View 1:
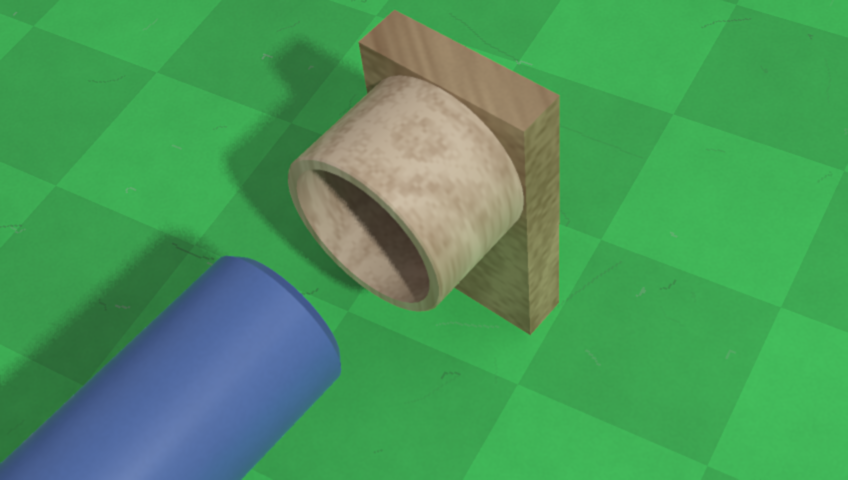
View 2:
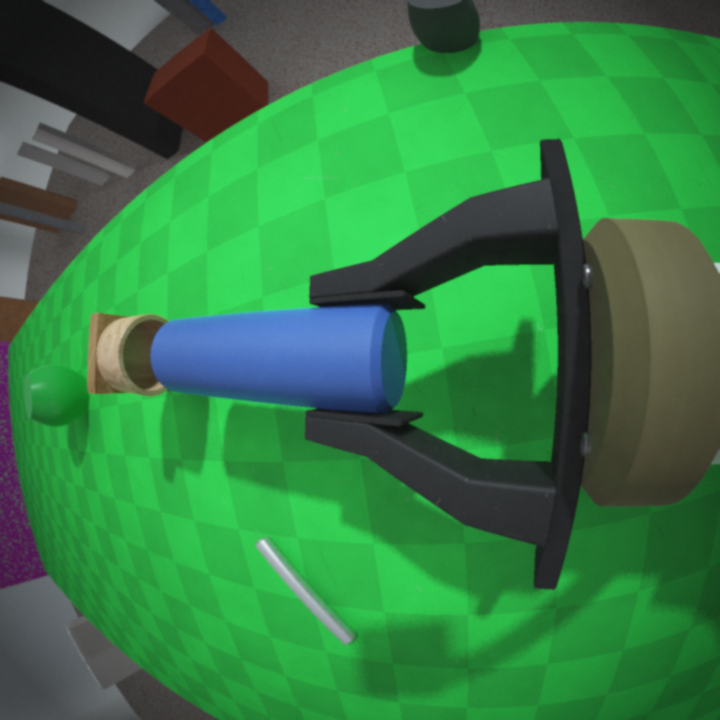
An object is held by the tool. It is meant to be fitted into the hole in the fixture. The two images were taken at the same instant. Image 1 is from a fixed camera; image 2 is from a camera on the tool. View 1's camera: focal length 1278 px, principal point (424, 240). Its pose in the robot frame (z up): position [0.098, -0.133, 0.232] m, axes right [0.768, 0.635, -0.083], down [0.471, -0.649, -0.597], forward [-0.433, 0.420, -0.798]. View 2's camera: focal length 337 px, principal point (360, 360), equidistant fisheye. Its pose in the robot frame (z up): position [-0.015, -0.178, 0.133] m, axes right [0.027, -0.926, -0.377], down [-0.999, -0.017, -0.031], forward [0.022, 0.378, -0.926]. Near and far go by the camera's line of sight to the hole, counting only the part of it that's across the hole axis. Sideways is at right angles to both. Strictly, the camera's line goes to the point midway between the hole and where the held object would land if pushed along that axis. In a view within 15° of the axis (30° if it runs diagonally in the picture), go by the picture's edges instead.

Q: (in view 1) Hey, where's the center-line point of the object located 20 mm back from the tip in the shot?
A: (205, 391)

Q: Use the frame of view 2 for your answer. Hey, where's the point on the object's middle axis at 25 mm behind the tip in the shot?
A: (217, 356)

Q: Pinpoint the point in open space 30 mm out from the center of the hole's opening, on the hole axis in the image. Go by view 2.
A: (191, 355)

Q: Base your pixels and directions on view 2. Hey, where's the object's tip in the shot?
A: (177, 355)

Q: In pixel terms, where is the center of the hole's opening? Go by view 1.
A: (361, 237)

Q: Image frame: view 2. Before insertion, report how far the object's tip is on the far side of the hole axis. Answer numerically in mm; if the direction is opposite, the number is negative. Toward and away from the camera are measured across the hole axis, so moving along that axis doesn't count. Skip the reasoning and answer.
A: 0

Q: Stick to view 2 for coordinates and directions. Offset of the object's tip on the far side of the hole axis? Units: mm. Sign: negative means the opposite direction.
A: 0

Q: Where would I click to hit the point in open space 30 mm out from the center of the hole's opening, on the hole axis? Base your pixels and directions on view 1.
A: (248, 349)

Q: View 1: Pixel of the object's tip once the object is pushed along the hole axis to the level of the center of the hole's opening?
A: (361, 236)

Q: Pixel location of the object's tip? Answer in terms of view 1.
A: (285, 311)

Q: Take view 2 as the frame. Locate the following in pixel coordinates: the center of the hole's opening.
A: (152, 355)

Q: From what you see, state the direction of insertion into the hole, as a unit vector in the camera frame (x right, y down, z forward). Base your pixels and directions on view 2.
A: [-0.93, -0.02, 0.38]

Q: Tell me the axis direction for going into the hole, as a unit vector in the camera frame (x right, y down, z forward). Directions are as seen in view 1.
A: [0.63, -0.65, 0.42]

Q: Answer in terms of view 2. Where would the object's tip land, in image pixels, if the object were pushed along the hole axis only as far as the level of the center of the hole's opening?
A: (151, 355)

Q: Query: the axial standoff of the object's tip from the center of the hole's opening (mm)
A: 20

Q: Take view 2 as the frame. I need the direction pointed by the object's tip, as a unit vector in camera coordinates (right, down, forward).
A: [-0.93, -0.02, 0.37]

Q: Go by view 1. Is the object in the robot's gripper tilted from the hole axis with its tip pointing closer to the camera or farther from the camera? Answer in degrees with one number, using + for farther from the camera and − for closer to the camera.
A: 0
